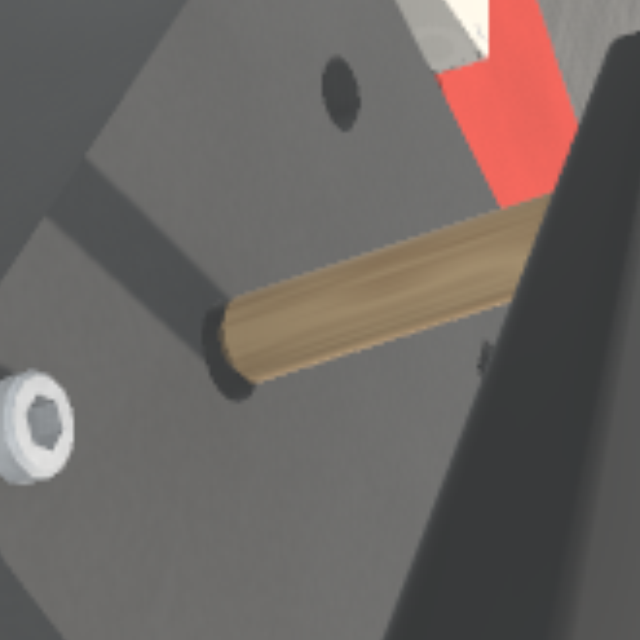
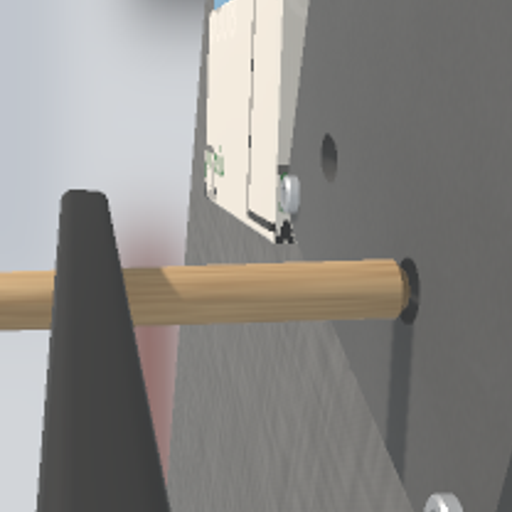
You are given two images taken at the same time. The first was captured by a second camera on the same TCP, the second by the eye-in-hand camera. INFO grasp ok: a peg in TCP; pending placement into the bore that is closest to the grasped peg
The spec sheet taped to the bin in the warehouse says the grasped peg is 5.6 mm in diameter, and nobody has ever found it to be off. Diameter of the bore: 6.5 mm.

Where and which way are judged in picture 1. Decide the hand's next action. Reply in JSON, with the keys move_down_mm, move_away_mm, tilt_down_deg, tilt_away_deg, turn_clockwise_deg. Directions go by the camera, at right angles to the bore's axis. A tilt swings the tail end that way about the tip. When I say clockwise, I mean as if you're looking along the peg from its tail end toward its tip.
{"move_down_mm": 0.4, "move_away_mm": -0.5, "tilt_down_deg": 2, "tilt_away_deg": 2, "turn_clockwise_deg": 0}
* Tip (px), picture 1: (236, 343)
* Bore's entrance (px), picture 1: (230, 351)
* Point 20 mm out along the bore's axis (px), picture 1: (521, 267)
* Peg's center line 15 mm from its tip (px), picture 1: (446, 274)
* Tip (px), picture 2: (403, 288)
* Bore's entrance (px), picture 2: (407, 291)
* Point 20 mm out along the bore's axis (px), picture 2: (196, 289)
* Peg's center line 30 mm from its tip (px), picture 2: (87, 298)
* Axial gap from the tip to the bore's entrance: 0 mm
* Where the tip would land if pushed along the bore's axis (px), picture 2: (405, 288)
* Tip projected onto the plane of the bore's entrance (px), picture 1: (233, 343)
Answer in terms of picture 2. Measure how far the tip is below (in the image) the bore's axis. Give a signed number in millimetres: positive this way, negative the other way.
0
